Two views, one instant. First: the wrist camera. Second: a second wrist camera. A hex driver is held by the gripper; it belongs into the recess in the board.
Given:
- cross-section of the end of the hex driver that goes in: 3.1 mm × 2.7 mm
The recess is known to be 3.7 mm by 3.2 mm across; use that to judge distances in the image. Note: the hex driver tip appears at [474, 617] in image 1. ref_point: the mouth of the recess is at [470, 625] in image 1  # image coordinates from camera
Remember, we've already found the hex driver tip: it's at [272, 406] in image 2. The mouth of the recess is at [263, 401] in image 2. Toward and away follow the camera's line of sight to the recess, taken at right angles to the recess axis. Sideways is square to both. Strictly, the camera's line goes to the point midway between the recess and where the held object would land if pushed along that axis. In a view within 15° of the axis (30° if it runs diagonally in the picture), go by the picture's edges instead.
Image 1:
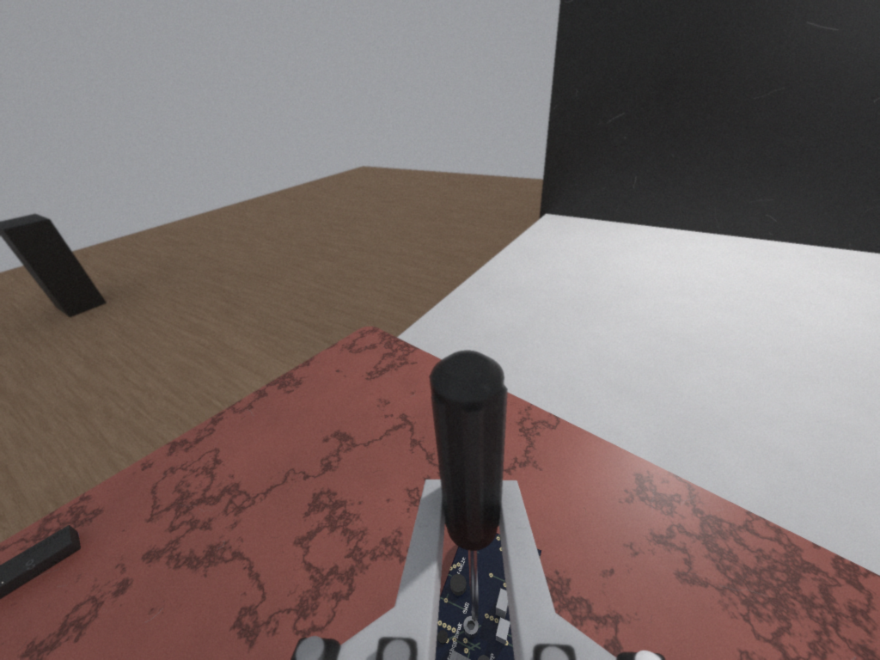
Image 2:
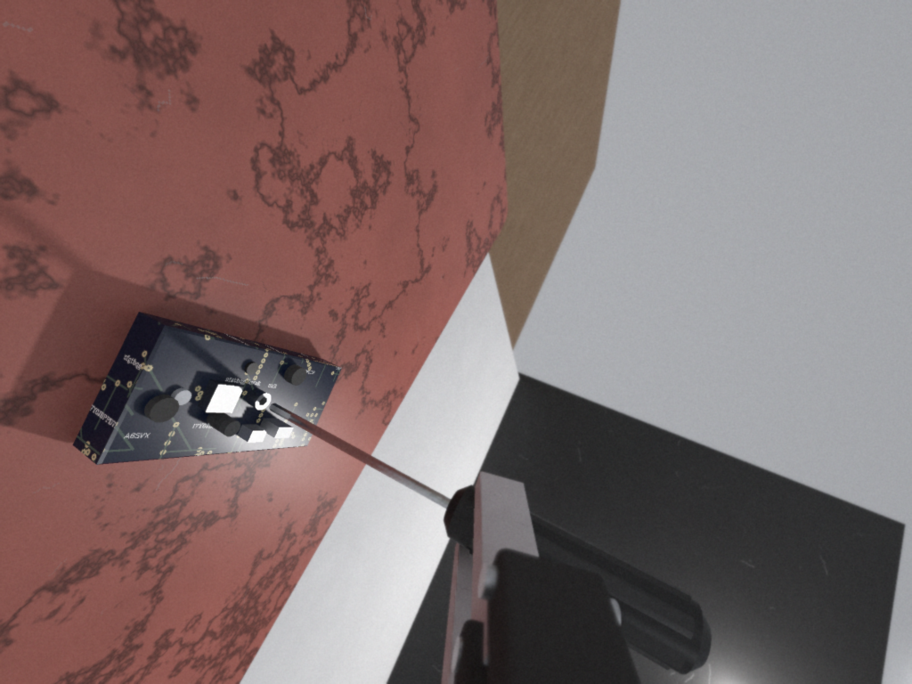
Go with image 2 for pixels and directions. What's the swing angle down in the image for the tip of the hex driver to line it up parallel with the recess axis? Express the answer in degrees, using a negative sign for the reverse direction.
0

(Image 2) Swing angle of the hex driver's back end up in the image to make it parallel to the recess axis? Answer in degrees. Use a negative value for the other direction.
0

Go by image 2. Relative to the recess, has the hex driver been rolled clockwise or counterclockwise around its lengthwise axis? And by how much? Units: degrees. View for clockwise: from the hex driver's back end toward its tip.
Hard to tell from this view: somewhere between 4° counterclockwise and 33° counterclockwise. I'd look again from closer, or from another side.

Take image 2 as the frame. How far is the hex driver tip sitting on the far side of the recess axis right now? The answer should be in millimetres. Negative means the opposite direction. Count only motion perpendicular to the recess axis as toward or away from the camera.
2.9

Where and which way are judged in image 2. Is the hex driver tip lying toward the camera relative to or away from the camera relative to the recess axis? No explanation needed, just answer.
Away
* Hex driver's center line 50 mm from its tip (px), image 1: [473, 564]
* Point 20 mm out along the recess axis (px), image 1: [470, 607]
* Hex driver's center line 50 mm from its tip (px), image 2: [383, 468]
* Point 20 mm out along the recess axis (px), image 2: [304, 424]
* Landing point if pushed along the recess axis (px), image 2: [268, 404]
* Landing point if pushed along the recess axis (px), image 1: [475, 618]
